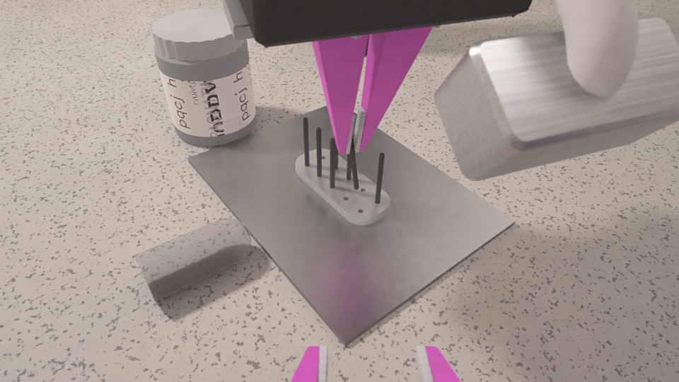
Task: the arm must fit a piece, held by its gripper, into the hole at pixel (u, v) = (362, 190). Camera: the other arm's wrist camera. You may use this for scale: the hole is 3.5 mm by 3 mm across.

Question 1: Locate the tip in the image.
(356, 188)
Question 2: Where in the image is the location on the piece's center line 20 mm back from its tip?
(353, 160)
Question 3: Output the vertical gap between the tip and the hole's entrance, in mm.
3.9
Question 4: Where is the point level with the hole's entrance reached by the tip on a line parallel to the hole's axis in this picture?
(356, 193)
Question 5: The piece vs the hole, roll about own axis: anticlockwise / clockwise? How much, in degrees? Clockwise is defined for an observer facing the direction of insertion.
Unclear from this view: somewhere between 60° clockwise and 9° anticlockwise. A closer look or another angle would help.
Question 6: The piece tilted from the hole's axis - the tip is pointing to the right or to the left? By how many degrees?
8° right
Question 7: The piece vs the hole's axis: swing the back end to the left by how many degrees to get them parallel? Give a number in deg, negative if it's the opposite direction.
-8
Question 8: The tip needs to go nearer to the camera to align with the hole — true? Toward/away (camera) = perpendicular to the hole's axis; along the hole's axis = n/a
No
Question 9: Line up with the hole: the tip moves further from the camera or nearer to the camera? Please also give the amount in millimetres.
3.7 mm further
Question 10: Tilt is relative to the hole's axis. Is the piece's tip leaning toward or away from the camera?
It's leaning toward the camera.
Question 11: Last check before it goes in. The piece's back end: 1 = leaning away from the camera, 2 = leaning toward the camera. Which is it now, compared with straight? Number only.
1
